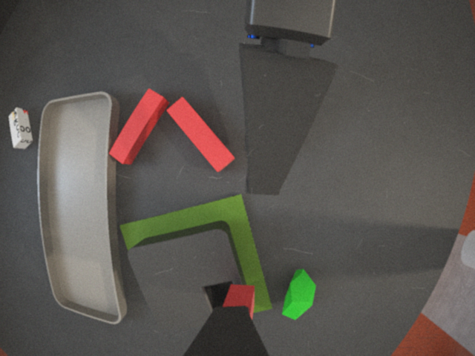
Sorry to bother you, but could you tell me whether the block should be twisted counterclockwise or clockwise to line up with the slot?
Counterclockwise

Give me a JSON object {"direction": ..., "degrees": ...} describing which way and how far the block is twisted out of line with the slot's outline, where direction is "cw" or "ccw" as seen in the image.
{"direction": "cw", "degrees": 14.9}

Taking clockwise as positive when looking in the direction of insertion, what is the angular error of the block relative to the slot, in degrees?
14.9°

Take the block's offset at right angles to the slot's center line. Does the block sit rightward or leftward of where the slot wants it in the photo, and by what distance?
Rightward, 15.8 mm

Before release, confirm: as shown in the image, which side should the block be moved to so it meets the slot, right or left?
Left

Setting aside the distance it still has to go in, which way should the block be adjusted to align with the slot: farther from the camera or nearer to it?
Farther

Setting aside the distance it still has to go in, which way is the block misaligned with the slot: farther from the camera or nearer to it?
Nearer

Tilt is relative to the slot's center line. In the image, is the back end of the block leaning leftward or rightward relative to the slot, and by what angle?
Leftward, 7.3°

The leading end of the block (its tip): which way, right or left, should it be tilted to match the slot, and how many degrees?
Left, 7.3°
